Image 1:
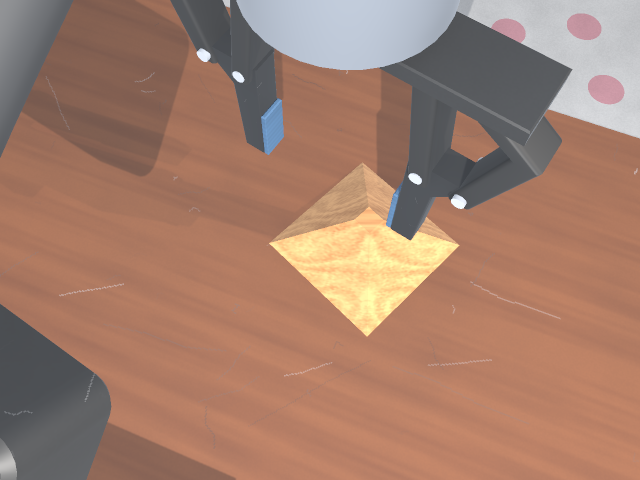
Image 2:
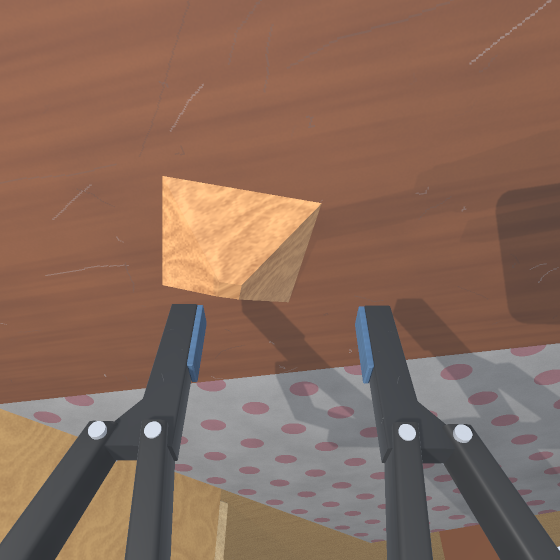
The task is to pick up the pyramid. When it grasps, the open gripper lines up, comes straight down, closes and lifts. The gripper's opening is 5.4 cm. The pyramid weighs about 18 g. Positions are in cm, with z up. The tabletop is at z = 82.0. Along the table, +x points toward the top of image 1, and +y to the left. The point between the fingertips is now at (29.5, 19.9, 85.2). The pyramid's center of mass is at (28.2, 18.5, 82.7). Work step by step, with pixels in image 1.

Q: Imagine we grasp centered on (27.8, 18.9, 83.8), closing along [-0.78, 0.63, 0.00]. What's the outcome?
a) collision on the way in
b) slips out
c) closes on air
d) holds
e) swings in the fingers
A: Open fingertips: (314, 284) and (397, 189)
Their height above the table: 1.8 cm
Way in: clear.
The fingers overlap it by 0.6 cm from their tips.
They meet a corner or a slope.
That's too steep for friction to hold.
Answer: b
